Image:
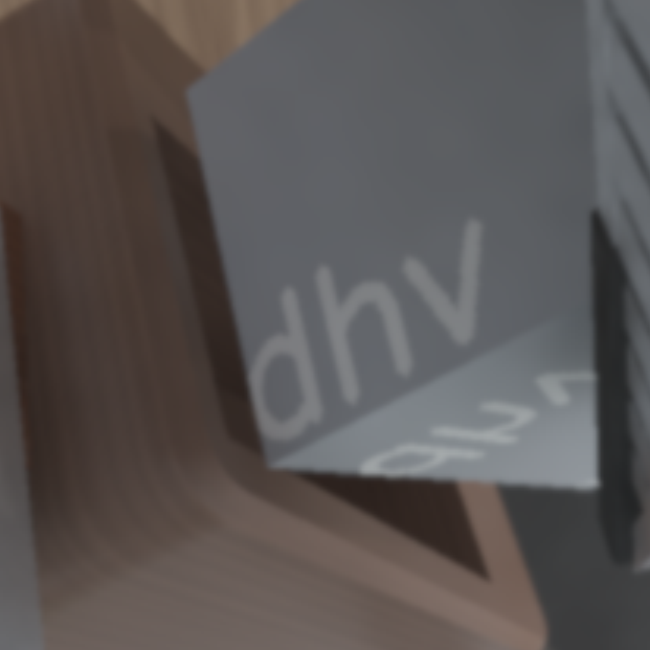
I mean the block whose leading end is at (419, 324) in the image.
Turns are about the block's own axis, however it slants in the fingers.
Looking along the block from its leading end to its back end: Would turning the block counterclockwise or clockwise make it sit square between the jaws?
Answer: counterclockwise

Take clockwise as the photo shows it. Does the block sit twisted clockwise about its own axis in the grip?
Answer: no

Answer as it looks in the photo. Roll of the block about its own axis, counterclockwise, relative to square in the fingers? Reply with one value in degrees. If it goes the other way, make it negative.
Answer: 22
